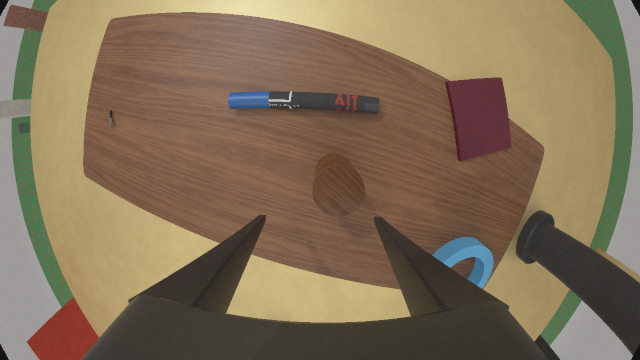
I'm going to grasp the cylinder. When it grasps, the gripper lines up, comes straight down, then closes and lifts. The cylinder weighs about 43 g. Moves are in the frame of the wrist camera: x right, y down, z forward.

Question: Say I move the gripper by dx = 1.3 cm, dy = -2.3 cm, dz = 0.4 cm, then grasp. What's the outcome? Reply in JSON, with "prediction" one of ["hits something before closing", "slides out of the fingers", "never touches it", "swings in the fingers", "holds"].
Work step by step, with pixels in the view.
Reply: Open fingertips: (284, 184) and (390, 186)
Their height above the table: 6.5 cm
Way in: clear.
The fingers overlap it by 0.5 cm from their tips.
Width at the pads: 3.5 cm
Once gripped, the pads press on it about 5° from head-on.
Weight: about 43 g
Center of mass: (335, 179), 0.3 cm horizontally from the middle of where it's gripped
The pads can hold that.
Answer: {"prediction": "holds"}

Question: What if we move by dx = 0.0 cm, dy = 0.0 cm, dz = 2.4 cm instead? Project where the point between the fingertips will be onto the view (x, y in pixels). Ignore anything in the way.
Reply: (320, 213)

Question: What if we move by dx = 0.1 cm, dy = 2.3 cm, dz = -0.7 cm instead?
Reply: (321, 253)

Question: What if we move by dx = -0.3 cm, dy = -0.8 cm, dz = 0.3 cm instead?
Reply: (315, 207)

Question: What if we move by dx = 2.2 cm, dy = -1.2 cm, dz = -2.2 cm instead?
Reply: (357, 204)

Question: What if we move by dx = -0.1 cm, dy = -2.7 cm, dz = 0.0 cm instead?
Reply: (318, 179)

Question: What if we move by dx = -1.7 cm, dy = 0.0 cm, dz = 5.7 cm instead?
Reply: (302, 208)

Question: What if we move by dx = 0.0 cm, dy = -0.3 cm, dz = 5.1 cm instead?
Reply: (320, 205)

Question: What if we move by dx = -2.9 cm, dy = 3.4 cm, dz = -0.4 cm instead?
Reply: (279, 264)
